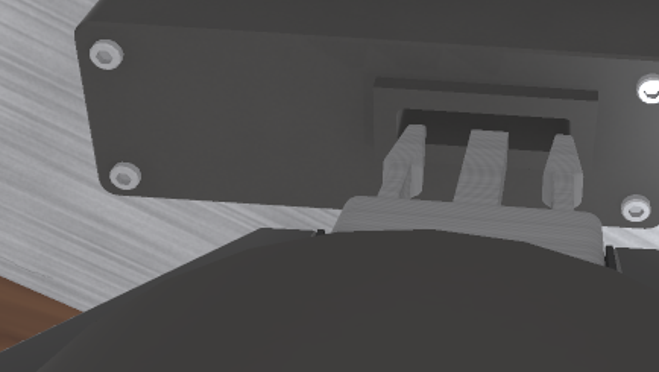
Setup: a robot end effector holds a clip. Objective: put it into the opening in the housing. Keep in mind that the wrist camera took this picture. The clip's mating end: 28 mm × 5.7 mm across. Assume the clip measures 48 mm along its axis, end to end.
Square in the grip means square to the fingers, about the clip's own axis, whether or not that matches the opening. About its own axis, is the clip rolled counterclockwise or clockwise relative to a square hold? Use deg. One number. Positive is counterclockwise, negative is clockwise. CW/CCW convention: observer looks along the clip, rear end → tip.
0.0
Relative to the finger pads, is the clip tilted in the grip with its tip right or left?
right
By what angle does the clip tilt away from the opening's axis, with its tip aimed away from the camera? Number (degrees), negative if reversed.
15.3
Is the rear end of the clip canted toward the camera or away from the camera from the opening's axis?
toward
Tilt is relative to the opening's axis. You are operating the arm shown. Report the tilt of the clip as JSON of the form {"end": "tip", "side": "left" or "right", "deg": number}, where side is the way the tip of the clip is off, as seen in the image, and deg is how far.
{"end": "tip", "side": "right", "deg": 2.1}
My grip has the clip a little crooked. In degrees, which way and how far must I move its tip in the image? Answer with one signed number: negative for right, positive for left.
2.1°
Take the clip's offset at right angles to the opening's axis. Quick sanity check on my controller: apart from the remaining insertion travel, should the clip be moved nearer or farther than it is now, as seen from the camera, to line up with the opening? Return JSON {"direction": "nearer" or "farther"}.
{"direction": "farther"}
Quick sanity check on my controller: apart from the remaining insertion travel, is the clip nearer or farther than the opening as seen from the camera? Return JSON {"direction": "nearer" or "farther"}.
{"direction": "nearer"}
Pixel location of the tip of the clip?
(489, 147)
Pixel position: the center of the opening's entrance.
(484, 130)
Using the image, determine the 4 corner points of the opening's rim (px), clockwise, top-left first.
(396, 108), (573, 119), (570, 153), (396, 142)
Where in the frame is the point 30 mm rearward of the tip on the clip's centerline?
(471, 233)
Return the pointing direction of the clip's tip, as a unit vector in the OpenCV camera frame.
[0.04, -0.22, 0.97]
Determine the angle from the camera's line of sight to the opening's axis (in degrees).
35.6°
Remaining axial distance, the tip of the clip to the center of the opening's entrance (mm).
13.5 mm
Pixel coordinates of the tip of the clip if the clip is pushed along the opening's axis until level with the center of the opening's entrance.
(494, 97)
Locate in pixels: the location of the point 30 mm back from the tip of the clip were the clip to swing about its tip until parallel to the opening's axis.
(475, 288)
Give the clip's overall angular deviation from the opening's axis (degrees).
15.4°
